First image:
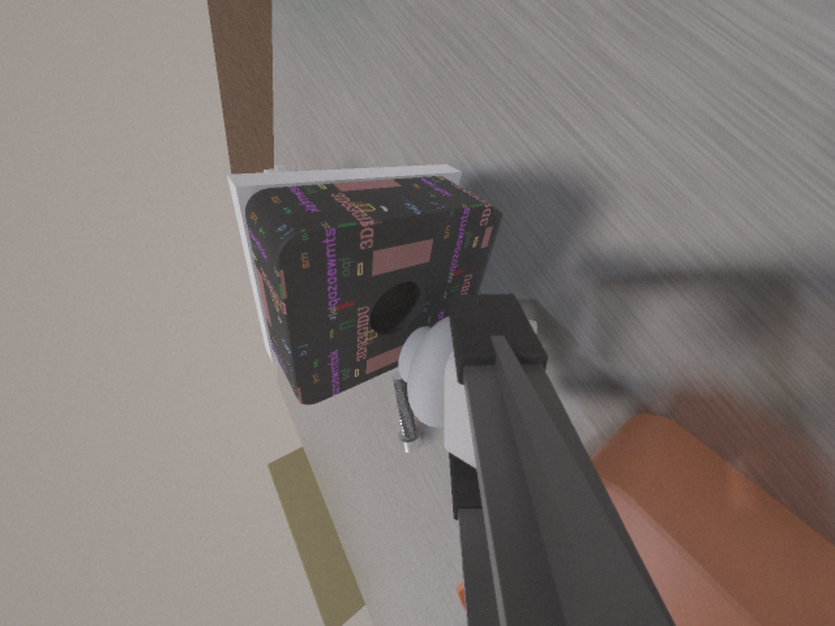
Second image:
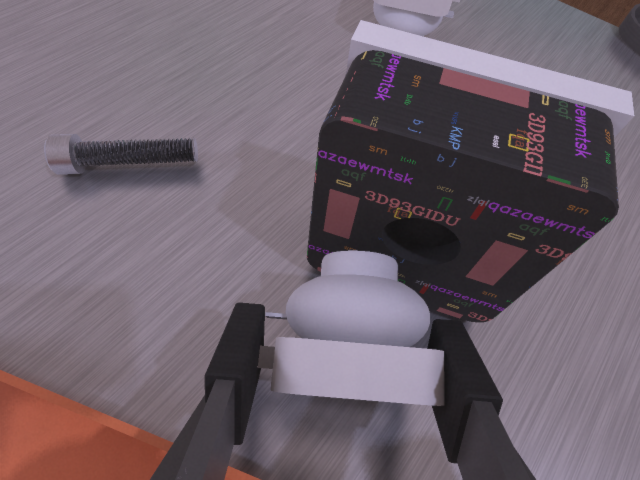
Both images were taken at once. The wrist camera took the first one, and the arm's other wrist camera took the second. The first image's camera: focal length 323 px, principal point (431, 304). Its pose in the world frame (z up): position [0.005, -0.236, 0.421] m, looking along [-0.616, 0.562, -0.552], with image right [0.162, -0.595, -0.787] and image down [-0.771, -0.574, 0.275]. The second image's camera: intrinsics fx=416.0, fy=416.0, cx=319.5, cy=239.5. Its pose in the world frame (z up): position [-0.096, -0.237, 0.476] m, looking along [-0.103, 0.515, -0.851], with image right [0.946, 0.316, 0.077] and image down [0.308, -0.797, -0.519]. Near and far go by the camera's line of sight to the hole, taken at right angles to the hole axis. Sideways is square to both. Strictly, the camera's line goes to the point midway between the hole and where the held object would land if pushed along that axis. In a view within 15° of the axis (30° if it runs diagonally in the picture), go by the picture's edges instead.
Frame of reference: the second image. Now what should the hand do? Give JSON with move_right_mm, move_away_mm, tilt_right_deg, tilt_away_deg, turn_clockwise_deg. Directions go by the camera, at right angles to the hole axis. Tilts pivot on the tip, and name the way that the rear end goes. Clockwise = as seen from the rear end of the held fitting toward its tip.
{"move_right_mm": 17.5, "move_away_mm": -2.7, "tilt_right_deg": -13, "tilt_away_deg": -16, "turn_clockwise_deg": 0}
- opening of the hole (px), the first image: (398, 309)
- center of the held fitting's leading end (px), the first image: (417, 353)
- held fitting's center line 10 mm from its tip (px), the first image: (436, 362)
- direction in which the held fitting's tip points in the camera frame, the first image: [-0.80, -0.27, 0.54]
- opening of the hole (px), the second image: (420, 242)
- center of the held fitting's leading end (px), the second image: (359, 260)
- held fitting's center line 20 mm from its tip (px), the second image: (356, 321)
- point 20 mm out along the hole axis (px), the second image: (407, 294)
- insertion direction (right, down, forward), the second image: [0.32, -0.80, 0.51]
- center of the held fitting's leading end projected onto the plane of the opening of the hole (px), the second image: (368, 233)
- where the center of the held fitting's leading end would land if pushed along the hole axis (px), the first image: (402, 336)

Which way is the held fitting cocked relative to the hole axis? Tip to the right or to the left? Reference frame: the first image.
left
